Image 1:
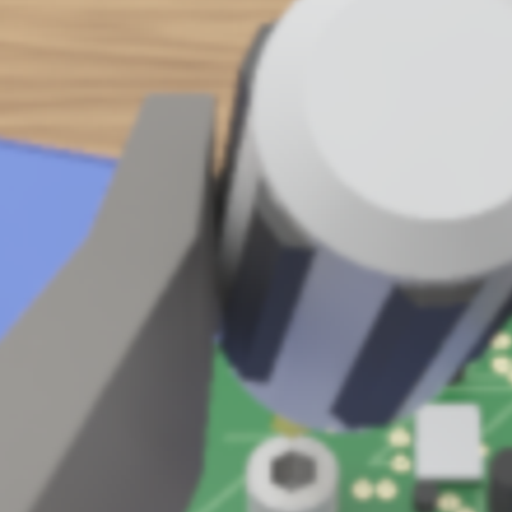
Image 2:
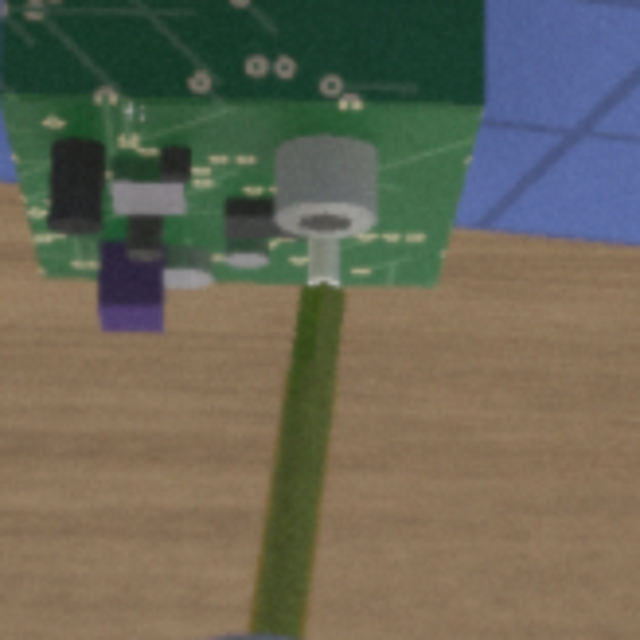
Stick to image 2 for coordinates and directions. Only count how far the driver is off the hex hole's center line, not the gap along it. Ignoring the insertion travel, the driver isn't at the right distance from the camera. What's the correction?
Bring it closer to the camera.
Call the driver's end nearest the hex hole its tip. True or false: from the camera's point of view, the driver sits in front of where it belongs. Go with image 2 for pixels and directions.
False
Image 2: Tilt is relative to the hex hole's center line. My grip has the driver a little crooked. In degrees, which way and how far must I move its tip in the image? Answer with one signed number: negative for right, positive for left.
5°
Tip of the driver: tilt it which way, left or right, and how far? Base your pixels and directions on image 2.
5° to the left
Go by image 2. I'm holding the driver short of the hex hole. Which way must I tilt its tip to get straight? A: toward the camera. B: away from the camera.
A
